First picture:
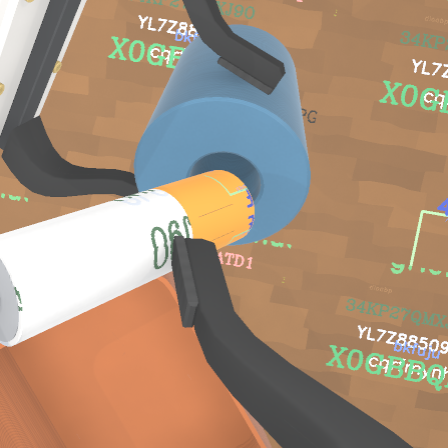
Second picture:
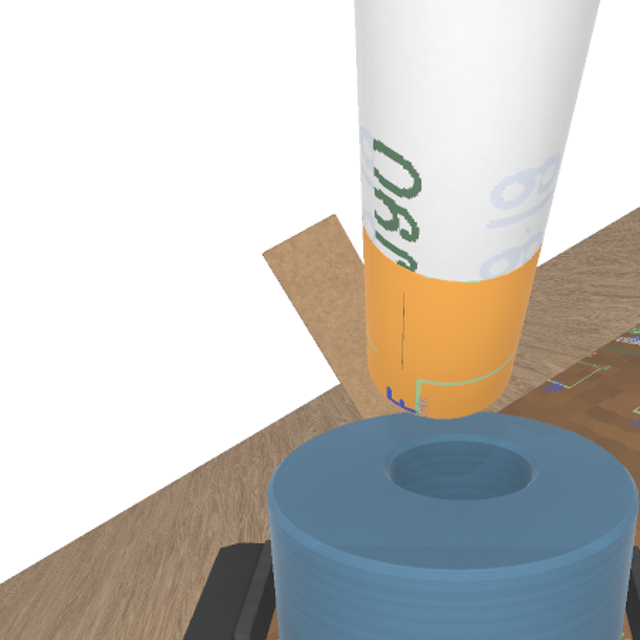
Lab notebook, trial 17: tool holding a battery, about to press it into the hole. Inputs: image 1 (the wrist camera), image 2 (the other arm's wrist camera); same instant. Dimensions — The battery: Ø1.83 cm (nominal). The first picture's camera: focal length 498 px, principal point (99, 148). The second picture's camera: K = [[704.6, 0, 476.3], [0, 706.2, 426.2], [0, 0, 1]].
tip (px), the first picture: (223, 205)
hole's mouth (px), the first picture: (223, 184)
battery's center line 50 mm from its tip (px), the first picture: (63, 266)
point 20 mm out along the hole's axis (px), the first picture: (217, 227)
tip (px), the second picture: (440, 360)
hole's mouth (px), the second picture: (461, 463)
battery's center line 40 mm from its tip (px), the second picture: (471, 47)
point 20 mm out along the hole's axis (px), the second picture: (464, 318)
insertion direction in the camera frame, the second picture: [-0.03, 0.93, 0.37]
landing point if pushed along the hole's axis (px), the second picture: (439, 465)
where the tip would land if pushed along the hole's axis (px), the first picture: (227, 175)
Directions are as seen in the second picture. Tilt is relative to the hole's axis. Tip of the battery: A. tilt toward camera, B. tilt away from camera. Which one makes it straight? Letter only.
A
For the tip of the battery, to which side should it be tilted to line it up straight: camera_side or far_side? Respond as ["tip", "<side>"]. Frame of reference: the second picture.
["tip", "camera_side"]
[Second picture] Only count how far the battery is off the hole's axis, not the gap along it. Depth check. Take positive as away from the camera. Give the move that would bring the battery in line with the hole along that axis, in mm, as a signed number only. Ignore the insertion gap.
+0.7
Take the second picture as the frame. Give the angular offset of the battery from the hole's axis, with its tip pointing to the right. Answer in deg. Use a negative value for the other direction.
-4
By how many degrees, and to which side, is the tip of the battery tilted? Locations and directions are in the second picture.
4° to the left
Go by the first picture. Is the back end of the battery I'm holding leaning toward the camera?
Yes.
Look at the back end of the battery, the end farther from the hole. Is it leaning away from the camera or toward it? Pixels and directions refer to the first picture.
Toward it
